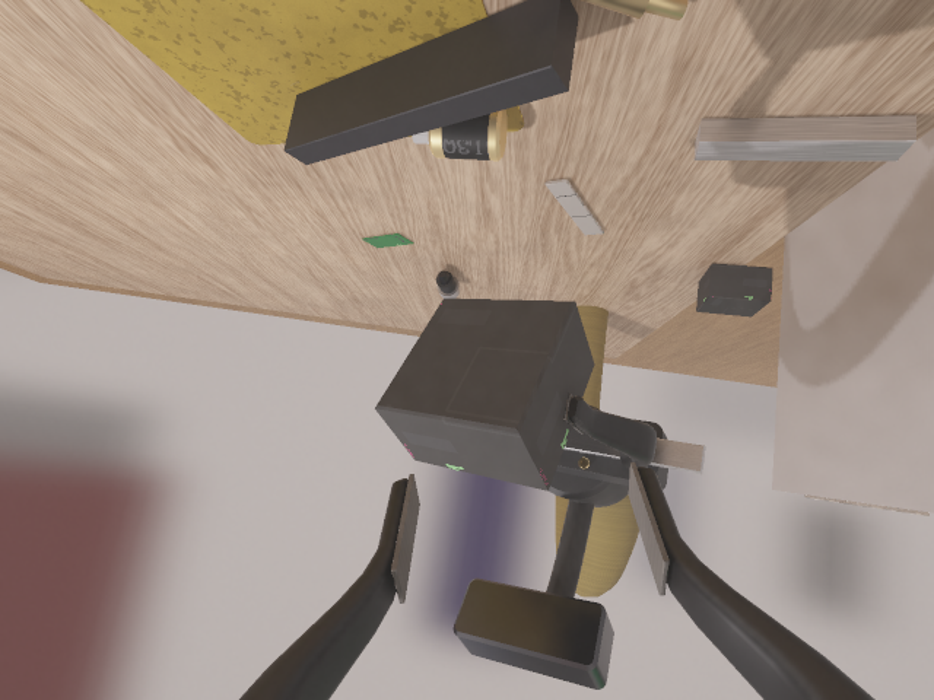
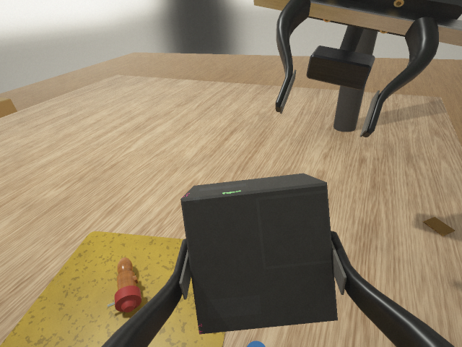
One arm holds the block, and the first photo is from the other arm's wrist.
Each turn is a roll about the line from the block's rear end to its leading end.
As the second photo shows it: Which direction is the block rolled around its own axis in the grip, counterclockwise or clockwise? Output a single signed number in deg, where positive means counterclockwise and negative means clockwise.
2
